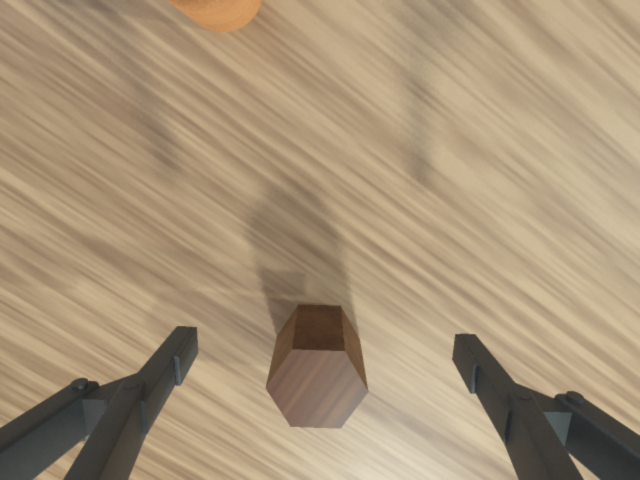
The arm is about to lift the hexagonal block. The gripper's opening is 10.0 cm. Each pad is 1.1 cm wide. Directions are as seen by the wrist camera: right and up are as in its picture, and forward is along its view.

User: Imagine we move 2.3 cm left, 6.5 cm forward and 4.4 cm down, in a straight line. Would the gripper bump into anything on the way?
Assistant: Yes

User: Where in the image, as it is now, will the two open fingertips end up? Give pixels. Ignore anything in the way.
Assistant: (190, 392) and (373, 397)

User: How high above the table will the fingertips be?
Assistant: -0.6 cm

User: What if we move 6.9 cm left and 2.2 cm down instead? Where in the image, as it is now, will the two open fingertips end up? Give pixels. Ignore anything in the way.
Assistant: (21, 395) and (276, 402)
